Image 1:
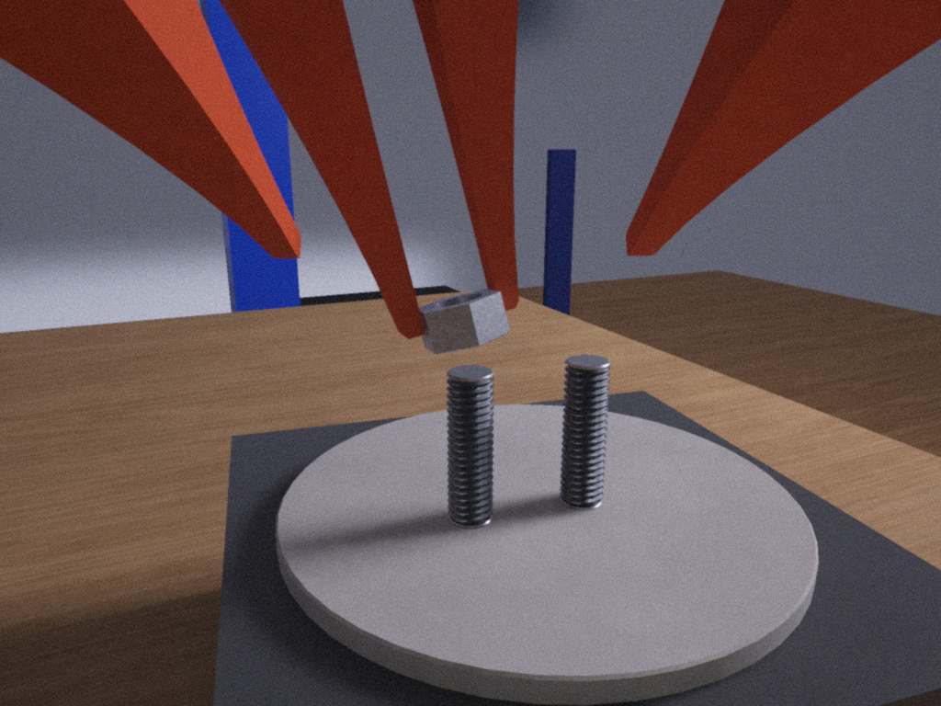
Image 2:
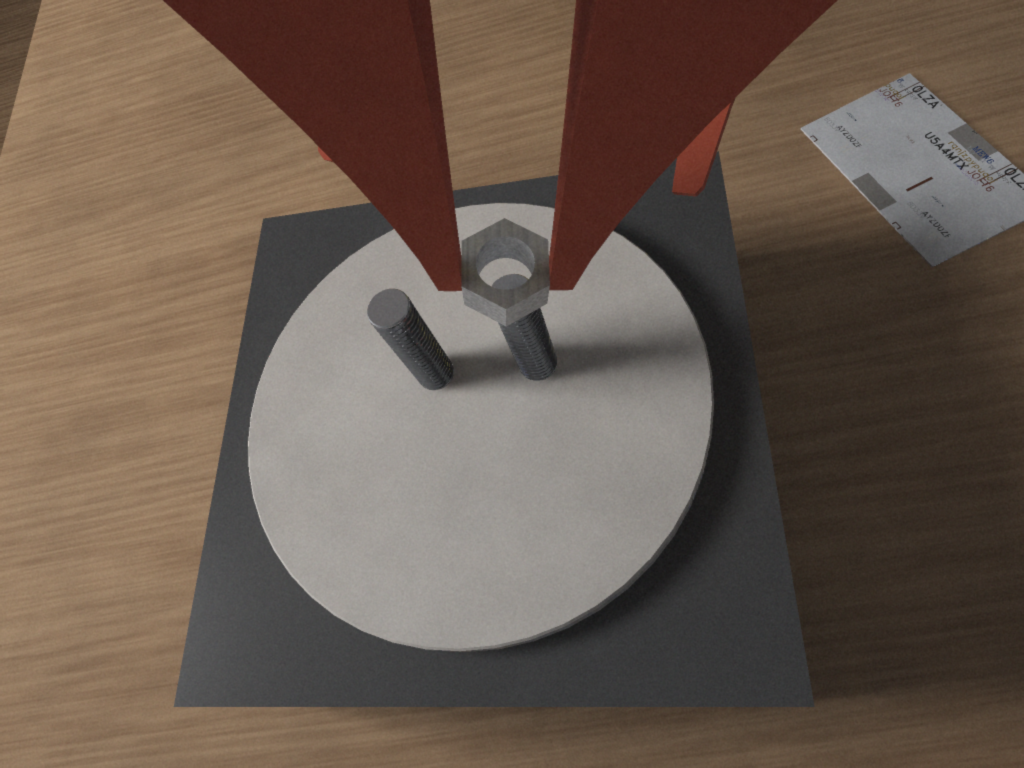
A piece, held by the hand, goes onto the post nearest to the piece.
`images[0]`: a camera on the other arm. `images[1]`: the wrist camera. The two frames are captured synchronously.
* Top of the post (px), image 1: (470, 371)
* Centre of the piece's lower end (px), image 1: (466, 340)
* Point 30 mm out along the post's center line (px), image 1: (470, 249)
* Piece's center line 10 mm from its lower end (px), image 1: (456, 301)
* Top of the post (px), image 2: (510, 292)
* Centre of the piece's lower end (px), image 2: (505, 282)
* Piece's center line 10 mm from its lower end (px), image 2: (505, 263)
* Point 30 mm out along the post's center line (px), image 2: (480, 216)
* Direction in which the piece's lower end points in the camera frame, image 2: [-0.01, 0.29, 0.96]
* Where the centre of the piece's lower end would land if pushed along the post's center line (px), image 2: (512, 299)
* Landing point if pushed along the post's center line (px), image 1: (466, 369)
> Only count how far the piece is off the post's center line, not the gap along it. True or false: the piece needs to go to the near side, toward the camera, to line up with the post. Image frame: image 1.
True
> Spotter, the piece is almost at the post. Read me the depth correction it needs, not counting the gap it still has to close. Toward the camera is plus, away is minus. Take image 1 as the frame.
+1.6 mm
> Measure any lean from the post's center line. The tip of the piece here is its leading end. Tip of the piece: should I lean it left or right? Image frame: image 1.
Left.
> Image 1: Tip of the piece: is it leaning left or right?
Right.
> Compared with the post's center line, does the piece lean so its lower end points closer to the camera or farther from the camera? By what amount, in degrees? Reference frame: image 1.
3.7 degrees closer
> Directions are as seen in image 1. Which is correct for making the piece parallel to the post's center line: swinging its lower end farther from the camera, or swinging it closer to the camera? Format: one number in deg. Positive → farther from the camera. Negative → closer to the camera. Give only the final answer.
3.7
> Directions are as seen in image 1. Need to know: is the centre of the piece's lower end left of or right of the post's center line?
Left
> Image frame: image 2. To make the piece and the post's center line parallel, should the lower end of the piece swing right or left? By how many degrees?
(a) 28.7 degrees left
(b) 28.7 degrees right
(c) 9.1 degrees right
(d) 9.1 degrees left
c
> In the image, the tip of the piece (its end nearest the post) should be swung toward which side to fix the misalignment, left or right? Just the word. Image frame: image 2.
right
